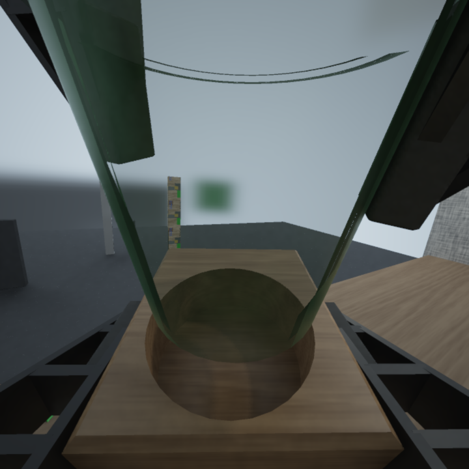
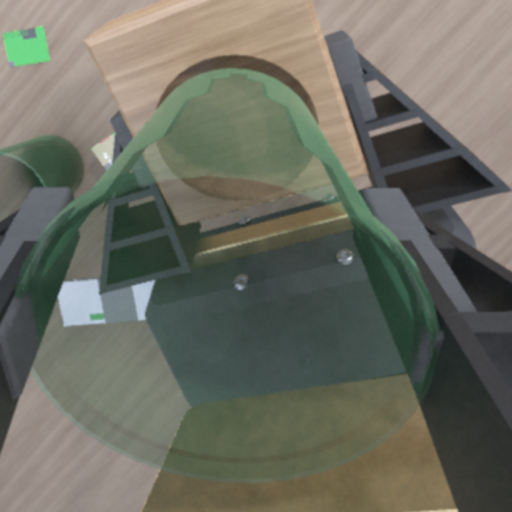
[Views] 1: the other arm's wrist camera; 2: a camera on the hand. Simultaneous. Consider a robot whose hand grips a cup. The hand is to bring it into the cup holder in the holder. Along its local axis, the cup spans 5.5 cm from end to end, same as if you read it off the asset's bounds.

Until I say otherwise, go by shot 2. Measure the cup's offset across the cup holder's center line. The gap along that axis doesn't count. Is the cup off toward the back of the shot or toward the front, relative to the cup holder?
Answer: Toward the front

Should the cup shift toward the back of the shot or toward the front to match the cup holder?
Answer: Toward the back

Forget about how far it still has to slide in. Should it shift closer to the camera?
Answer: No
